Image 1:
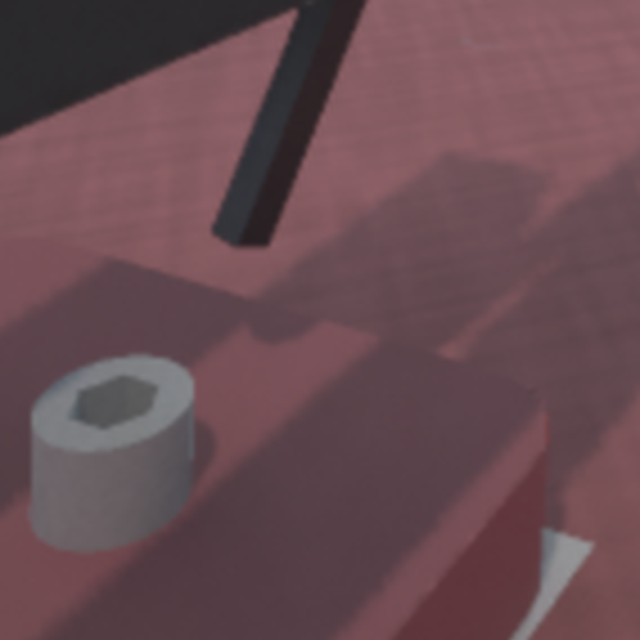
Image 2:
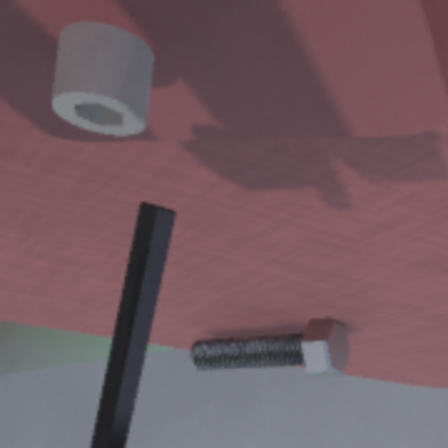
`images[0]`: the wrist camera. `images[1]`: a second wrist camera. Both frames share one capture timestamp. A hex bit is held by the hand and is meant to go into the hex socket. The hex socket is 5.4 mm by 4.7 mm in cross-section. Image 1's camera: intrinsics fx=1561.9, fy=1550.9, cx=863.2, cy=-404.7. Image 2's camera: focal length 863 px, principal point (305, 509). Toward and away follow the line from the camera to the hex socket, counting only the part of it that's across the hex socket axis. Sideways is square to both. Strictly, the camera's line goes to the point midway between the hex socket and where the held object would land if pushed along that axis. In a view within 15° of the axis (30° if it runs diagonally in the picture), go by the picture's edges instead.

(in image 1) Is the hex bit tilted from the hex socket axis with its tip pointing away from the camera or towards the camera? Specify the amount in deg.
Towards, 1 degree

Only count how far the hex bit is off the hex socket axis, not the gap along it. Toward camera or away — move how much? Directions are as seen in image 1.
9.7 mm toward the camera.

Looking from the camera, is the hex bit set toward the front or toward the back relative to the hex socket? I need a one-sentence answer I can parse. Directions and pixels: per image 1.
It is set toward the back.

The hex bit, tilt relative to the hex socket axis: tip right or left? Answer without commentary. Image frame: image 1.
Left

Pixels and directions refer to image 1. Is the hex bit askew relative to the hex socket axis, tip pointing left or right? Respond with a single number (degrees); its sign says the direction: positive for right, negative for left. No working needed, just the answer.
-19
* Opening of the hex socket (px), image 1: (114, 401)
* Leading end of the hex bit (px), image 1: (241, 235)
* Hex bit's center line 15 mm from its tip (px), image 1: (321, 34)
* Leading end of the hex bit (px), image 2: (158, 205)
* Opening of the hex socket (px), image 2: (99, 114)
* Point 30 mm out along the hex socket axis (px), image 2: (64, 416)
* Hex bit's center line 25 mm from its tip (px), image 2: (114, 417)
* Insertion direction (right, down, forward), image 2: [0.12, -0.99, -0.01]
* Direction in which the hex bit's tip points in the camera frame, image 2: [0.26, -0.92, -0.29]
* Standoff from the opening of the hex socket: 4.6 mm
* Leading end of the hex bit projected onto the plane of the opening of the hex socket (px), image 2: (163, 165)
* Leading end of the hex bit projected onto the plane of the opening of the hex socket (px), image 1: (239, 296)
